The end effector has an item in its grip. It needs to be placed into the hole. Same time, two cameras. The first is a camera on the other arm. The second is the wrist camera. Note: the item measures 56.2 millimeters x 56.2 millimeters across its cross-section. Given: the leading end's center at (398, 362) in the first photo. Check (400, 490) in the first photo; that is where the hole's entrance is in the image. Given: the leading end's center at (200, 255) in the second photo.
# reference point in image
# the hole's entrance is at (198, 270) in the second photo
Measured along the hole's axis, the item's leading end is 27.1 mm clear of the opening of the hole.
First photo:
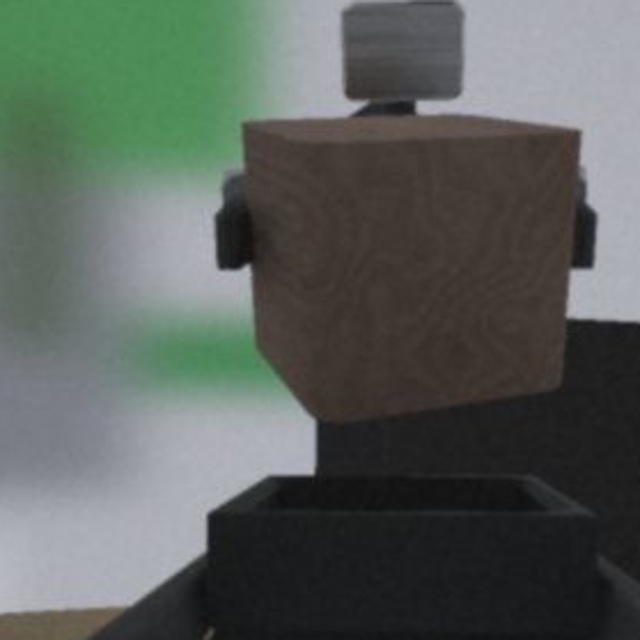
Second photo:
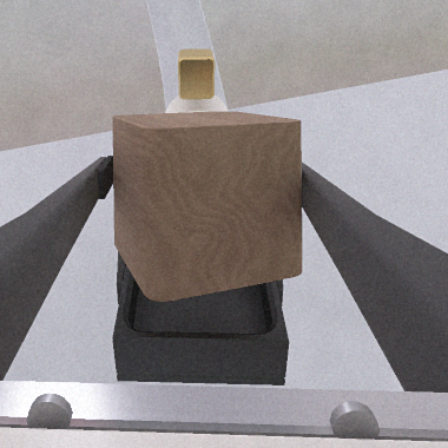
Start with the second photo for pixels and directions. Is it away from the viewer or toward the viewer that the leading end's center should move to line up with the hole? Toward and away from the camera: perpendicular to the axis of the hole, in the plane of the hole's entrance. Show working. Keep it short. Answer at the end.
The second photo: leading end at (200, 255), hole at (198, 270)
The first photo: leading end at (398, 362), hole at (400, 490)
Let g be the gap along the axis, d the offset away from the second photo's camera, and s the offset to the right in the second photo
s ≈ 0.7 mm
In the second photo it looks 5.3 mm out along the axis: 0.7 g + 0.71 d = 5.3
In the first photo it looks 29.2 mm out along the axis: 0.99 g - 0.11 d = 29.2
Solving: g = 27.3 mm, d = -19.5 mm
Answer: away
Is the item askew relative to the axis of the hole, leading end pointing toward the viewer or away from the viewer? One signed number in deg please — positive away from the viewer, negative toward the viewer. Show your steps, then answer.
If it were straight, the item would be seen about 46° from end-on
It's seen about 68° from end-on
Its rear end leans 68 - 46 = 22° away from the viewer, so its leading end points toward the viewer
Answer: -22
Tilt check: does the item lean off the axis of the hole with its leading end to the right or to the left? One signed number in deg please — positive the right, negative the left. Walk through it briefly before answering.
Leading end at (200, 255)
50 mm back along its center line: (198, 122)
If it were straight, that would be at (199, 138)
The difference has a component of 0.8 px to the left
At about 2.84 px/mm, that's 0.8 / 2.84 = 0.3 mm
Its rear end leans asin(0.3 / 50) = 0° that way
Answer: 0
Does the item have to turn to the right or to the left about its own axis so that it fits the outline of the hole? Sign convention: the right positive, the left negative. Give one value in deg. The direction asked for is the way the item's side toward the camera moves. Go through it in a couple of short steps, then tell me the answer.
Across its leading end, its midline runs from (127, 267) to (265, 245)
Matched to the hole, that would run from (126, 254) to (276, 256)
So it's rolled about 23° to the right
Answer: -23
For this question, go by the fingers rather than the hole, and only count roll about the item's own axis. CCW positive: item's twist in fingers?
+23°
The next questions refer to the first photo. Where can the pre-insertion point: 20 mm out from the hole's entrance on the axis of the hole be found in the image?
(401, 393)
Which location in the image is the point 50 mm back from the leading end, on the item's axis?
(400, 133)
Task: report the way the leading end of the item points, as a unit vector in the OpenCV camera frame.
[0.01, 0.92, 0.38]
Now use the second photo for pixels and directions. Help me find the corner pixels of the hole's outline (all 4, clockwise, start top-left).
(141, 226), (255, 227), (275, 330), (125, 327)
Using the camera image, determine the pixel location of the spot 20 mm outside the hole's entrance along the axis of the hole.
(198, 234)
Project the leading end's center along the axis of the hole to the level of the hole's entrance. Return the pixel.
(200, 308)
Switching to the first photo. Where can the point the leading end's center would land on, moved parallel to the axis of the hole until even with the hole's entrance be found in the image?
(398, 481)
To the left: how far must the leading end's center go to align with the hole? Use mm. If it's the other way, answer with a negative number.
-0.5
